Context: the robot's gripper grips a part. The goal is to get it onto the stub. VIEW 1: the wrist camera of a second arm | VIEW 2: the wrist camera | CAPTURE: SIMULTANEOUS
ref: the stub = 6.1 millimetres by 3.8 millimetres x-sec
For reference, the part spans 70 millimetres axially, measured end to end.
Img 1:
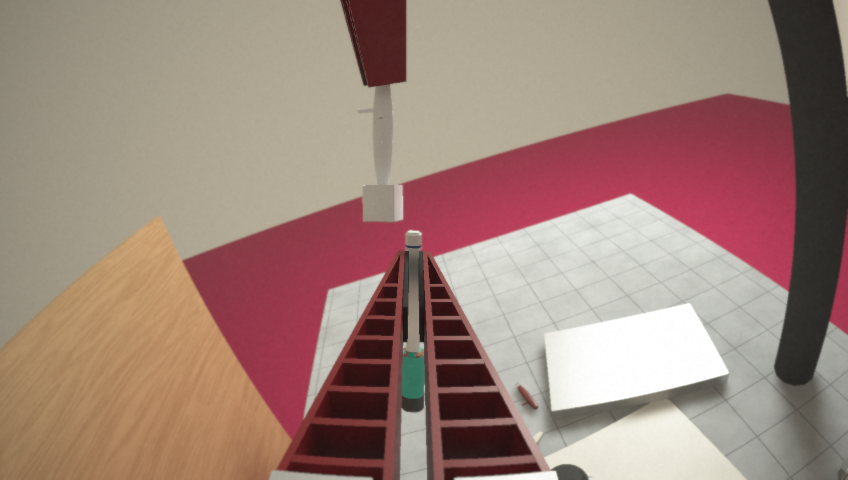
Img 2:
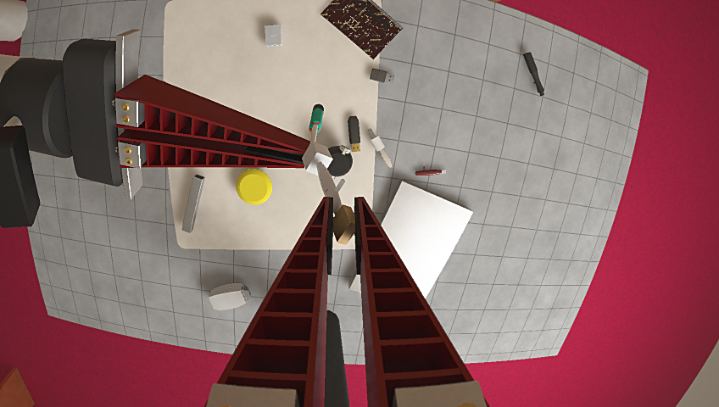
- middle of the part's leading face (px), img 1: (383, 220)
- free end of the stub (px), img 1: (413, 231)
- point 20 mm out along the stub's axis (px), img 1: (414, 181)
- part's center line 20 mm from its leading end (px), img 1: (382, 168)
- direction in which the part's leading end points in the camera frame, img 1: [0.00, 0.99, 0.14]
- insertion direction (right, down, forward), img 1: [-0.02, 0.92, 0.40]
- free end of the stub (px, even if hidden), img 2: (308, 165)
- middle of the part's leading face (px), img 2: (314, 152)
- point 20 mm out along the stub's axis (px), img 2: (305, 183)
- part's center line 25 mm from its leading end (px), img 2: (324, 176)
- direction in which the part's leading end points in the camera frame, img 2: [-0.30, -0.61, 0.74]
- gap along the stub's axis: 4 mm
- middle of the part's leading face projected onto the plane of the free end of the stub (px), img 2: (314, 149)
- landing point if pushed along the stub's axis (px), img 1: (383, 229)

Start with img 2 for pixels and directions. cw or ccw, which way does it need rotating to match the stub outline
ccw

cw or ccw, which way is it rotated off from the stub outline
cw

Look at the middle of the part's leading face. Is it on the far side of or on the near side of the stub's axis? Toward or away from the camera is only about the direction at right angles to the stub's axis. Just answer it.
near side

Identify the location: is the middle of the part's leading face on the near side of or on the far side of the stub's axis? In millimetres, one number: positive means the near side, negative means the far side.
12

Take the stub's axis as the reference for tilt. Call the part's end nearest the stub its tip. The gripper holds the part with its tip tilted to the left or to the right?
The tip is tilted to the left.

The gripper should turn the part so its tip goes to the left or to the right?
So the tip goes to the right.

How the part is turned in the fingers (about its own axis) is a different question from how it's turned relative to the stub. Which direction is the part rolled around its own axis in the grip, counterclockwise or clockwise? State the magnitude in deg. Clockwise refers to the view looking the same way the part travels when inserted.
32° clockwise

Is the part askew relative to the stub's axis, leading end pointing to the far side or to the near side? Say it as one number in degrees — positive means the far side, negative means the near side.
0

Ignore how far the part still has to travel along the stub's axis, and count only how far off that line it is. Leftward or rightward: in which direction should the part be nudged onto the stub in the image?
Leftward

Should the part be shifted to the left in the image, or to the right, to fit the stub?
It should be shifted to the left.
